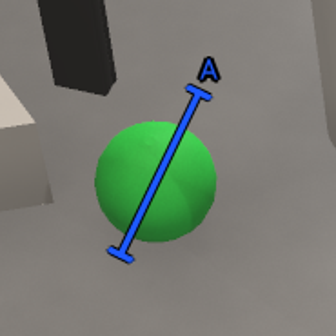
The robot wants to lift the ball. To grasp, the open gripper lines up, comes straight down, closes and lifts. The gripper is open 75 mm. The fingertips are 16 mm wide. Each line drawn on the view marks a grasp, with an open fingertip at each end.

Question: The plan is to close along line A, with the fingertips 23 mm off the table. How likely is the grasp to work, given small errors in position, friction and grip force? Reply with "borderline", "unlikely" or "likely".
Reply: likely
